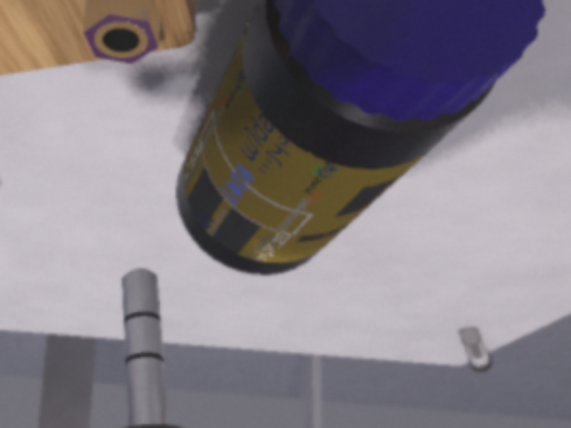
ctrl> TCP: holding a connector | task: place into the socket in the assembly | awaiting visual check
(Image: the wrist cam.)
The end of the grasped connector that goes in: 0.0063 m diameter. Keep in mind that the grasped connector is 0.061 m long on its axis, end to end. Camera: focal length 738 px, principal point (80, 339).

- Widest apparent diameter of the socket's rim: 38 px
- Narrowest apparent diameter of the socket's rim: 25 px
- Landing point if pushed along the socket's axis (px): (153, 56)
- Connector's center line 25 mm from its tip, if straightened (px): (130, 415)
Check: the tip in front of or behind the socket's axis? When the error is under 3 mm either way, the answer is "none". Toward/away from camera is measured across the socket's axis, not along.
Behind
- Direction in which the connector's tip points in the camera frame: [-0.01, -0.90, 0.44]
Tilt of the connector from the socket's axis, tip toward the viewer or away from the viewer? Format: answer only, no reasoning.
Away
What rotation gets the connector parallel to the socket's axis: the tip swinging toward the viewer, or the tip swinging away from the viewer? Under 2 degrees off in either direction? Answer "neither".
Toward
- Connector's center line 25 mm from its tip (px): (147, 408)
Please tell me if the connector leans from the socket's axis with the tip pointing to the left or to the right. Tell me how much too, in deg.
Left, 6 degrees
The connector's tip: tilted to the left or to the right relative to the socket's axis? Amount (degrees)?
Left, 6 degrees
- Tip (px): (139, 274)
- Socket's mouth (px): (121, 40)
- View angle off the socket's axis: 52 degrees
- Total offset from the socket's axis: 7.6 mm
